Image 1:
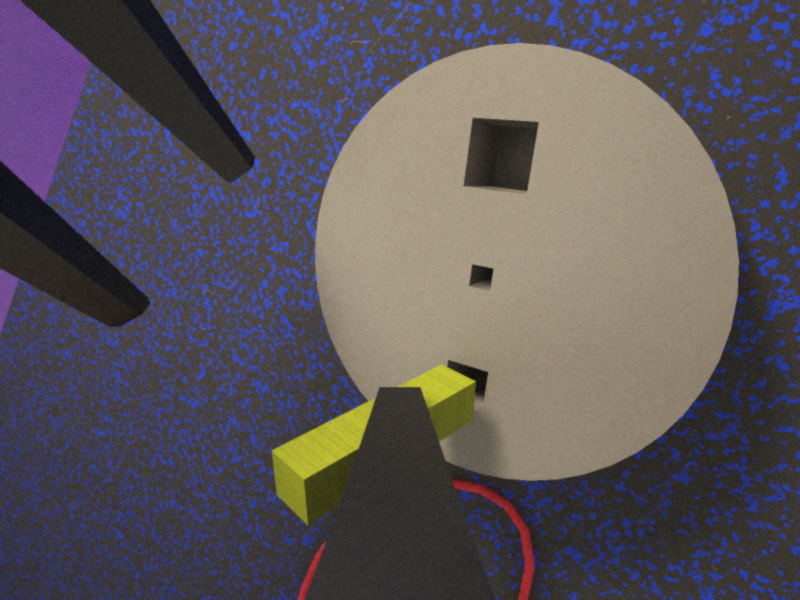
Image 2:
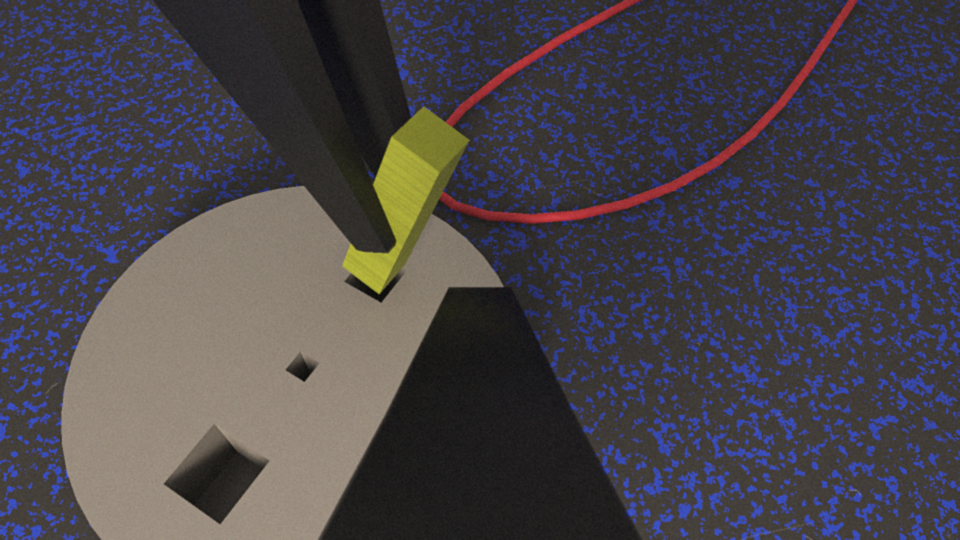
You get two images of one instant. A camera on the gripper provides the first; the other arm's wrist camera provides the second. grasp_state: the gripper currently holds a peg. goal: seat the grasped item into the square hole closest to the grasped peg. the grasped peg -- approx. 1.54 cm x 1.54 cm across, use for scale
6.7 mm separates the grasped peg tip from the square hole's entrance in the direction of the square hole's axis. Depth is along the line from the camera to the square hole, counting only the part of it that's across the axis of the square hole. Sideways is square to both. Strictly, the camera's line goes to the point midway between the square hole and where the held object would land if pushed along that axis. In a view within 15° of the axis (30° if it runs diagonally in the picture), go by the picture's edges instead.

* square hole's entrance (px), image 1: (464, 385)
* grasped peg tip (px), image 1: (457, 391)
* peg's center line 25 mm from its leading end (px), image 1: (405, 421)
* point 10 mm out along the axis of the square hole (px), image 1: (453, 395)
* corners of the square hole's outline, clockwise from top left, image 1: (448, 359), (488, 371), (481, 412), (442, 399)
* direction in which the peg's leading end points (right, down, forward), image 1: [0.73, -0.27, 0.63]
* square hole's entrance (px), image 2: (376, 275)
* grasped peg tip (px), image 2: (374, 265)
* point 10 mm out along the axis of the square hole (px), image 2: (373, 260)
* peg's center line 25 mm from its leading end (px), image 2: (392, 225)
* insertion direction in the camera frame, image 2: [-0.02, 0.52, 0.86]
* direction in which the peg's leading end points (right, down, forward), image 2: [-0.34, 0.49, 0.81]
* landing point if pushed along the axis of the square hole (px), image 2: (376, 275)
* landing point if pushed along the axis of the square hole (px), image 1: (464, 385)
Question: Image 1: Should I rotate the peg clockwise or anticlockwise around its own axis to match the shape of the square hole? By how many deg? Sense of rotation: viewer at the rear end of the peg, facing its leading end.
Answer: 0°
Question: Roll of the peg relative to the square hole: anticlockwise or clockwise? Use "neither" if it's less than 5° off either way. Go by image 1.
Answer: neither
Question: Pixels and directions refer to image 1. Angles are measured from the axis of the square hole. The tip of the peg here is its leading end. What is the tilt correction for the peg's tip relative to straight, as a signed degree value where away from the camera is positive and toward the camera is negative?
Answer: +18°
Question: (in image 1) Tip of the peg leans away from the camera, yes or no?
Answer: No
